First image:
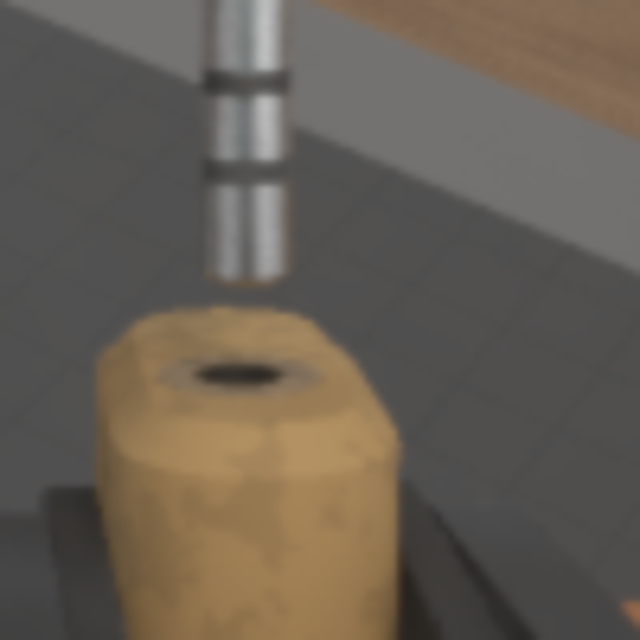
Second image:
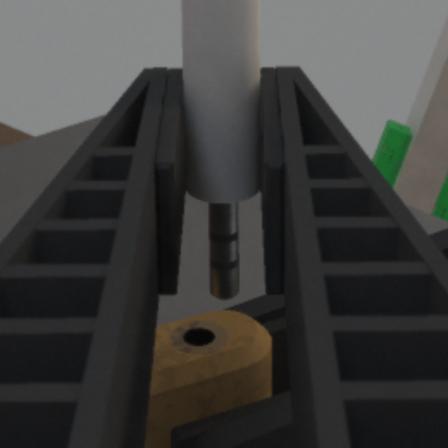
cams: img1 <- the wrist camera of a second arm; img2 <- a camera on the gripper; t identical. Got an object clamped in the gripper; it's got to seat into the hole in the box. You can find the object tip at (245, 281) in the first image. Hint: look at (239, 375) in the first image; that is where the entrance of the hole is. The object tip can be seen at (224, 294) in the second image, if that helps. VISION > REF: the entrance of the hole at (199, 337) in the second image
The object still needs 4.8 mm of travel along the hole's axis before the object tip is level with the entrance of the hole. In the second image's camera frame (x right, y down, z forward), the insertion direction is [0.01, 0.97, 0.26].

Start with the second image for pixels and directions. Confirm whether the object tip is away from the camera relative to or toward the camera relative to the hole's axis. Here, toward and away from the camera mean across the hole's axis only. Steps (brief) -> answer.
The second image: tip at (224, 294), hole at (199, 337)
The first image: tip at (245, 281), hole at (239, 375)
Let g be the gap along the axis, d the offset away from the second image's camera, and s the offset to the right in the second image
s ≈ 3.1 mm
In the second image it looks 4.7 mm out along the axis: 0.84 g + 0.55 d - 0.01 s = 4.7
In the first image it looks 0.3 mm across the axis (right is positive): 0.95 d - 0.31 s = 0.3
Solving: g = 4.8 mm, d = 1.3 mm
Answer: away

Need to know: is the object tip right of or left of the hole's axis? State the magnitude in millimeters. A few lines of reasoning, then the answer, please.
Tip at (224, 294), hole at (199, 337)
Gap along the axis ≈ 4.8 mm
Pushed straight in, it lands at (225, 330)
Its miss has a component of 26.1 px right
Scale that way ≈ 8.45 px/mm
Offset = 26.1 / 8.45 = 3.1 mm
Answer: right, 3.1 mm
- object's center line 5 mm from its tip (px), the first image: (246, 158)
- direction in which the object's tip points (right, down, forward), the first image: [0.02, 0.98, 0.19]
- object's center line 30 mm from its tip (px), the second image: (221, 54)
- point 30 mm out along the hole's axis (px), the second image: (194, 99)
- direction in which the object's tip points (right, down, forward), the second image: [0.01, 0.97, 0.26]
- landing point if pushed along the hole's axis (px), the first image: (245, 397)

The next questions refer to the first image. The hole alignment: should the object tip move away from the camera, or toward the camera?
away

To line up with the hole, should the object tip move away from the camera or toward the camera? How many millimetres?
away, 3.3 mm
